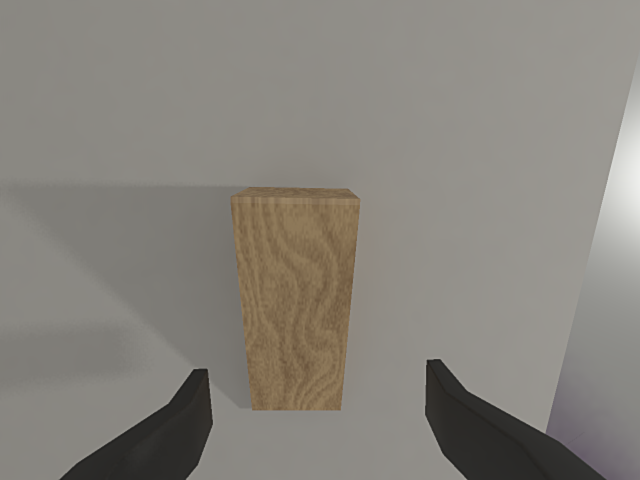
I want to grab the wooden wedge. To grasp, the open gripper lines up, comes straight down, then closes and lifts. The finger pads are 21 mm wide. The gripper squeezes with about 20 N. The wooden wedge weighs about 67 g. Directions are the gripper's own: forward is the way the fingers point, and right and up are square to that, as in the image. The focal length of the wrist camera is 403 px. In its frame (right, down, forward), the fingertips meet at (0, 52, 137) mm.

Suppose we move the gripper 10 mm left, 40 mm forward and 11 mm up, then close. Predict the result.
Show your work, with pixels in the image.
Open fingertips: (206, 320) and (376, 314)
Their height above the table: 15 mm
Way in: clear.
The fingers overlap it by 13 mm from their tips.
Width at the pads: 43 mm
Once gripped, the pads press on it head-on.
Weight: about 67 g
Center of mass: (297, 281), 16 mm horizontally from the middle of where it's gripped
The pads can hold that.
Answer: It's held firmly, and lifts cleanly.
